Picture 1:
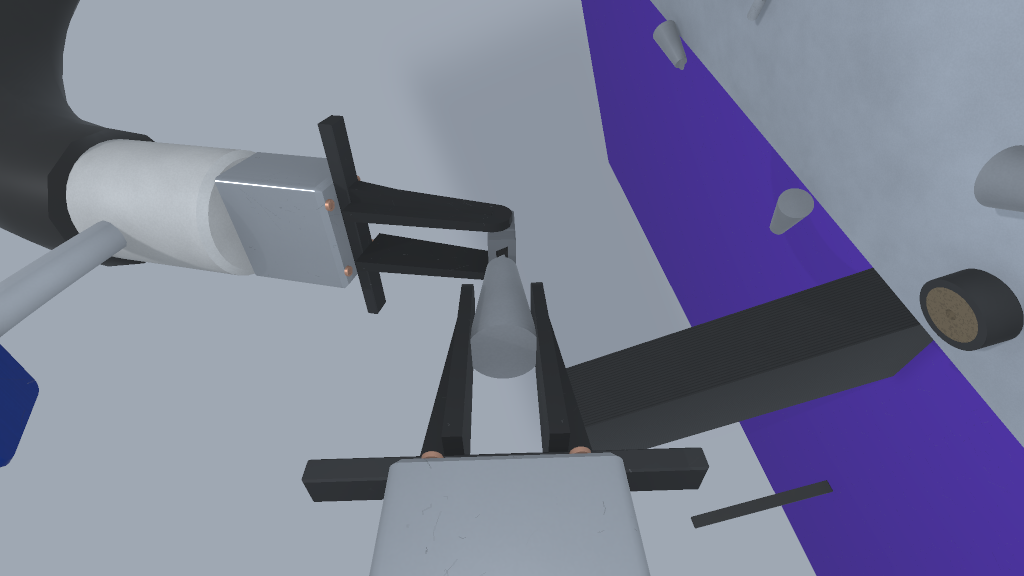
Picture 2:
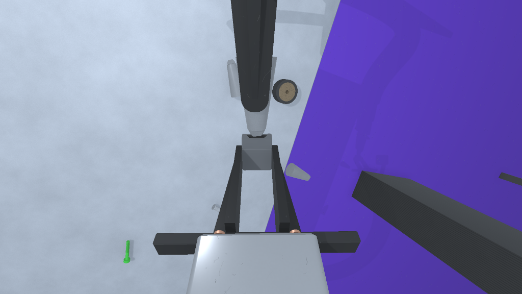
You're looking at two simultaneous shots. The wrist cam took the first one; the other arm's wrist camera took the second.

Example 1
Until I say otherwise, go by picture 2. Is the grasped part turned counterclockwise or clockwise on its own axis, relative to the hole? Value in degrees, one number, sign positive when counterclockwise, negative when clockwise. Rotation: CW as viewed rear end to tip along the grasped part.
0
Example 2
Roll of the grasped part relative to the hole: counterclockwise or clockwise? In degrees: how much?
0°
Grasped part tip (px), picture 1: (501, 261)
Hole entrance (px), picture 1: (502, 261)
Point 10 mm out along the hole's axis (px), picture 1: (502, 275)
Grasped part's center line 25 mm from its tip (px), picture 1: (502, 301)
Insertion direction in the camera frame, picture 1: [-0.03, -0.62, 0.78]
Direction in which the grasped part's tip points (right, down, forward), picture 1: [-0.03, -0.62, 0.78]
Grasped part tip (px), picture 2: (256, 135)
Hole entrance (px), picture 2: (256, 136)
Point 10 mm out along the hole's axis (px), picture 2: (256, 122)
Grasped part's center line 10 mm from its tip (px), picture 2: (256, 122)
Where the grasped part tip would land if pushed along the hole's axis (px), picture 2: (256, 136)
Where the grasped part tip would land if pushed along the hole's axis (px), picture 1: (501, 260)
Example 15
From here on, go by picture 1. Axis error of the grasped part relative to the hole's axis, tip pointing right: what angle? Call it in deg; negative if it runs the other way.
0
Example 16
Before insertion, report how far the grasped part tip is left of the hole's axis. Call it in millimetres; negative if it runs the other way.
+0.2
